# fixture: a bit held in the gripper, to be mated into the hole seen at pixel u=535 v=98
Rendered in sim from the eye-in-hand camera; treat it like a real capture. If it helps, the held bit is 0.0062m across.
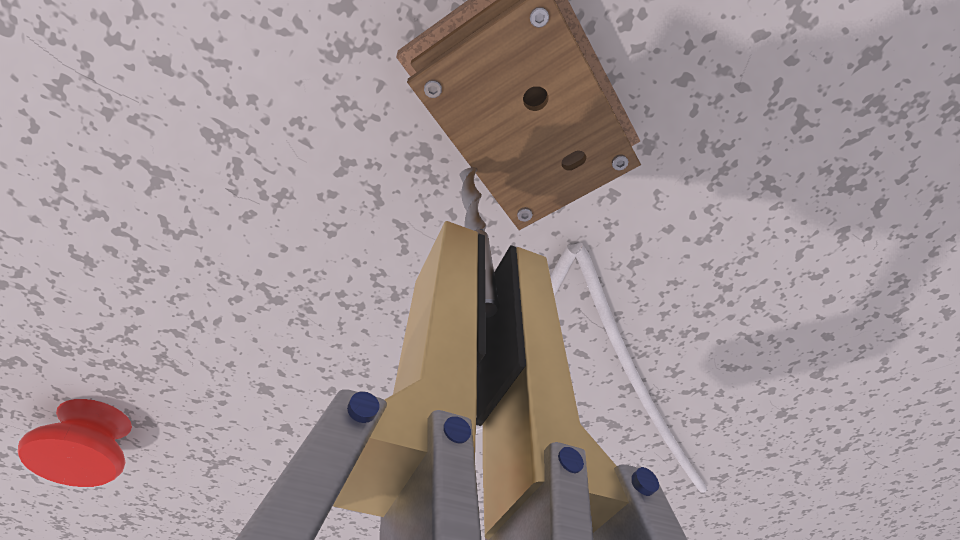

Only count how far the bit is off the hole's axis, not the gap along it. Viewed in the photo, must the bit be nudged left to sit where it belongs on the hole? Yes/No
No
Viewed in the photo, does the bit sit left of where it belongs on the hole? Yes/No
Yes
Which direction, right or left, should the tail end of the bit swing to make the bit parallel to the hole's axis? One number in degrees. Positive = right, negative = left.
-3
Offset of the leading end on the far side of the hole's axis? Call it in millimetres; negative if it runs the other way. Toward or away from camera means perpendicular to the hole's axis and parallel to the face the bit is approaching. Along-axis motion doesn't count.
18.8
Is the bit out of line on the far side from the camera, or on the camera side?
On the far side from the camera, 18.8 mm.
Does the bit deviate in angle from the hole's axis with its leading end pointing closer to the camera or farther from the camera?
closer
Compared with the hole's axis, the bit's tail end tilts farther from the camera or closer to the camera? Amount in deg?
farther, 2°
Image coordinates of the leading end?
(468, 171)
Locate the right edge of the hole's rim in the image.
(548, 96)
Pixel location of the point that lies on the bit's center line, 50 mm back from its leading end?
(482, 274)
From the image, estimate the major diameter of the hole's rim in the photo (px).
26 px
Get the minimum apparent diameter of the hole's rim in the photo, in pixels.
24 px
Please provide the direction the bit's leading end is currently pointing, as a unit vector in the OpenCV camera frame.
[-0.08, -0.65, 0.76]
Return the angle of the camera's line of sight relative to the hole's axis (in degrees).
24°
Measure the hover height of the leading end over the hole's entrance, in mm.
4.7 mm
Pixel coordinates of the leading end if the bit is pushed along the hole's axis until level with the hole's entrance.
(468, 164)
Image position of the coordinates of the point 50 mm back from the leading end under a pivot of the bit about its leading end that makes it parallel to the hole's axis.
(471, 271)
